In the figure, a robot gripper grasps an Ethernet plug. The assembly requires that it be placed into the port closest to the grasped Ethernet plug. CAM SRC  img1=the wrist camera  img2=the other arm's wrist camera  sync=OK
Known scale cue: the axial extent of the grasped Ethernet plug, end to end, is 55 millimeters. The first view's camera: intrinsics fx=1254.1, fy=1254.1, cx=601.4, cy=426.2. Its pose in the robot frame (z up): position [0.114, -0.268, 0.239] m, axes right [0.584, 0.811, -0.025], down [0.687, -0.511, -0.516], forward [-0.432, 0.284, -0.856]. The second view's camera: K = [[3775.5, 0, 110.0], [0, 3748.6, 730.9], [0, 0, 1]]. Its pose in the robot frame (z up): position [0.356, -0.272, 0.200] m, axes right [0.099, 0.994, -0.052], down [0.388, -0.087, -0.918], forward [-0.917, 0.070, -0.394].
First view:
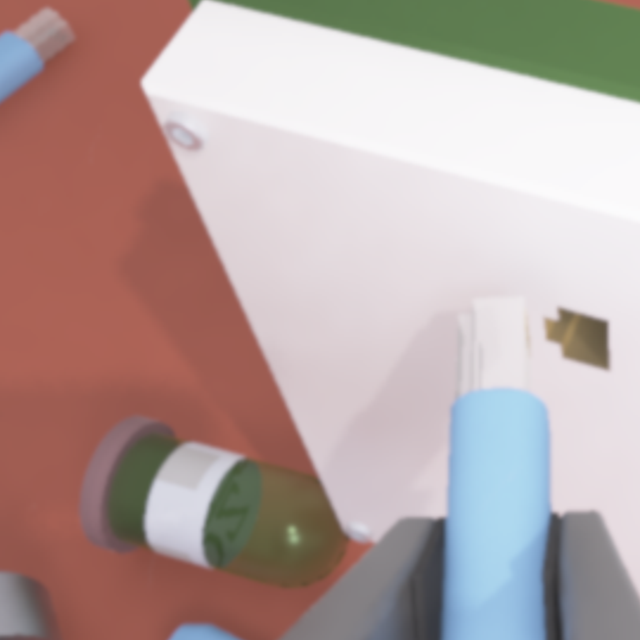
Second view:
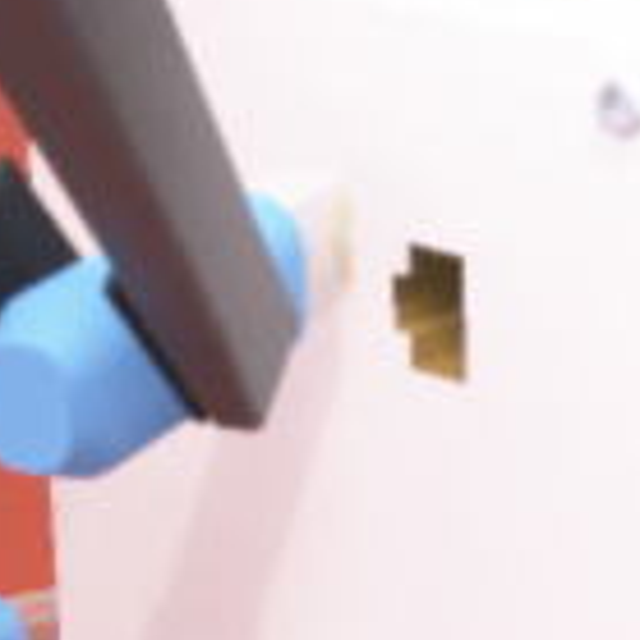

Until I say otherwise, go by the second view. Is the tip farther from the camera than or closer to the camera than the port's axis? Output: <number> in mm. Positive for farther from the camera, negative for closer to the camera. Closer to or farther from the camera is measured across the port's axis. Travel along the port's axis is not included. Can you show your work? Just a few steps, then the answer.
The second view: tip at (320, 230), port at (437, 313)
The first view: tip at (502, 322), port at (584, 339)
Let g be the gap along the axis, d the offset away from the second view's camera, and s the offset downward in the second view
s ≈ -10.3 mm
In the second view it looks 7.9 mm out along the axis: 0.74 g + 0.67 d + 0.01 s = 7.9
In the first view it looks -10.7 mm across the axis (right is positive): -0.79 d + 0.61 s = -10.7
Solving: g = 5.8 mm, d = 5.6 mm
Final answer: +5.6
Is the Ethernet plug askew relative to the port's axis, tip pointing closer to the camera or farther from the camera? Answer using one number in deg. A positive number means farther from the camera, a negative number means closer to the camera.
+20
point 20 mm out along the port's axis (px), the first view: (531, 459)
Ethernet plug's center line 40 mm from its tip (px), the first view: (498, 605)
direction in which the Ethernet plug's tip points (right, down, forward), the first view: [-0.03, -0.85, 0.52]
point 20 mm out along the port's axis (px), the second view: (274, 364)
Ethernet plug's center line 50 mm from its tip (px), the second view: (53, 391)
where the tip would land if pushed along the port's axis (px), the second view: (366, 217)
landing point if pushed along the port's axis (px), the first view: (518, 289)
